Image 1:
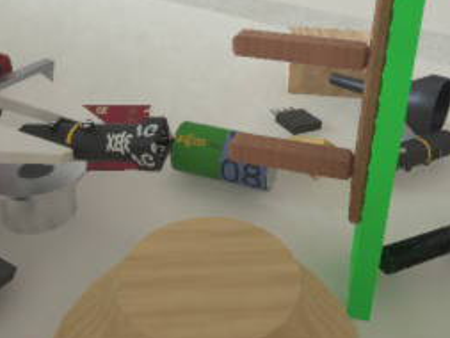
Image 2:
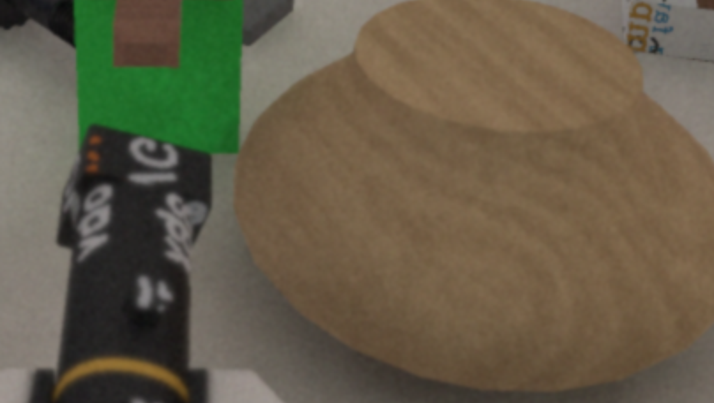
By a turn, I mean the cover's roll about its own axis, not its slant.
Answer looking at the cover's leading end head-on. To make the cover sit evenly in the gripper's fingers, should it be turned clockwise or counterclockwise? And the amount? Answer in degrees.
18.3 degrees clockwise
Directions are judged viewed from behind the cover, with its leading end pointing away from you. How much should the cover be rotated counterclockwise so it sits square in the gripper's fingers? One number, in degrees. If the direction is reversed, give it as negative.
18.3
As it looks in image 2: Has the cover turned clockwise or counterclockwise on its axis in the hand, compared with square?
clockwise
